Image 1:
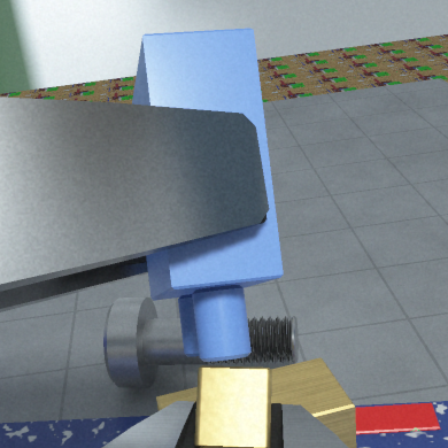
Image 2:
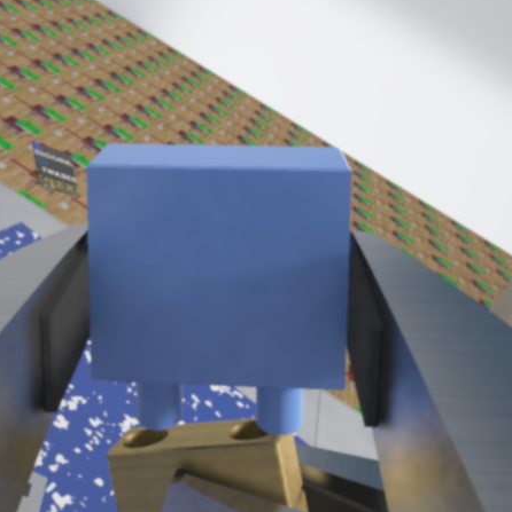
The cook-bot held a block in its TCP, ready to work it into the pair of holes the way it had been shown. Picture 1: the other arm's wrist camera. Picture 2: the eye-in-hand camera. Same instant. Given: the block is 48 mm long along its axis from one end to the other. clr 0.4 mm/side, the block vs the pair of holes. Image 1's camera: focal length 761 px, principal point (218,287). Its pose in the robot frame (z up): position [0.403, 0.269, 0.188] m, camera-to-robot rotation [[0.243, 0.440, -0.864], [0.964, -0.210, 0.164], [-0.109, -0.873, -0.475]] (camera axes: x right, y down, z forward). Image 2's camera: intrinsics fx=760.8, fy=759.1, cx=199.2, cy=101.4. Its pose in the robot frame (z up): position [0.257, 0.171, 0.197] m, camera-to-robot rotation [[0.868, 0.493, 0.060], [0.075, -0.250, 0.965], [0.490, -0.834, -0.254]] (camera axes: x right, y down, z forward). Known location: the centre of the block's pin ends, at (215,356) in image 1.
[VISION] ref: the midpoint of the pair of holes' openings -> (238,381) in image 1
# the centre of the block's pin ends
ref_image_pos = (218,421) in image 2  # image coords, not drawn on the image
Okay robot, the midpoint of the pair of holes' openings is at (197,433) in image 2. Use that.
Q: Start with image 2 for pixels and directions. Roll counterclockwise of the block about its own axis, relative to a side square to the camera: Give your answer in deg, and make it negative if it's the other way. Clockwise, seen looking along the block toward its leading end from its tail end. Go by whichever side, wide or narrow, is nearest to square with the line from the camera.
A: -2.7
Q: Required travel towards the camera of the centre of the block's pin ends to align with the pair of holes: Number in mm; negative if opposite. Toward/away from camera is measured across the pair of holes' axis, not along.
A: -5.7
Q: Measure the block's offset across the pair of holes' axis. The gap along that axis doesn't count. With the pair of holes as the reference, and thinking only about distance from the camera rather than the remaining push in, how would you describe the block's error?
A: Closer to the camera than the target
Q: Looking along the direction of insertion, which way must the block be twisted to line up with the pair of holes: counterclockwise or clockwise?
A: clockwise
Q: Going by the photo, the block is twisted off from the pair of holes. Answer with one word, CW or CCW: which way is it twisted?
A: CCW
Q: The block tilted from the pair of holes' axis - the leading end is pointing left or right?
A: Left
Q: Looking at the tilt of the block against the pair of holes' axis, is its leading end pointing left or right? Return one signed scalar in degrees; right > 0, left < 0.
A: -9.9
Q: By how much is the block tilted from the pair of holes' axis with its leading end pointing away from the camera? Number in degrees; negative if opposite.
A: 12.8
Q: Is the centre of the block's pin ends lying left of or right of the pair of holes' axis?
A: Right
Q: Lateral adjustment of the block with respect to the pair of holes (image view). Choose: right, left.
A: Left
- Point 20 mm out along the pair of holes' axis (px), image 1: (242,272)
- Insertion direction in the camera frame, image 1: [-0.04, 0.96, -0.27]
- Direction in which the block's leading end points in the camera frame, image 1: [0.12, 0.99, -0.04]
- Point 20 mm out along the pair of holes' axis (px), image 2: (177,325)
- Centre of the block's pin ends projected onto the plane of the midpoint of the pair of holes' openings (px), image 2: (222,440)
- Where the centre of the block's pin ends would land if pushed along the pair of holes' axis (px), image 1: (214,375)
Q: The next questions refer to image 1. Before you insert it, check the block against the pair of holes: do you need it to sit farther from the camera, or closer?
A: Farther
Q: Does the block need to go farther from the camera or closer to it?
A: Farther from the camera, by 5.7 mm.
